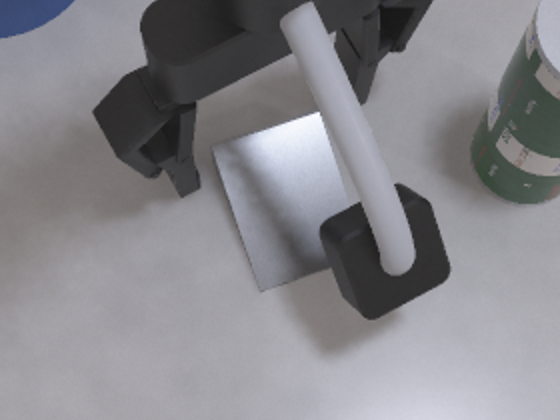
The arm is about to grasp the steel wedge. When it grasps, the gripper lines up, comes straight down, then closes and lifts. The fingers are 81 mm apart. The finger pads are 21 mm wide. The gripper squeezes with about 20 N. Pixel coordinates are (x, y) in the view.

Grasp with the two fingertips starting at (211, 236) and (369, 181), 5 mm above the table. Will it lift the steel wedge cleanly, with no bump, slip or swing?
Yes.
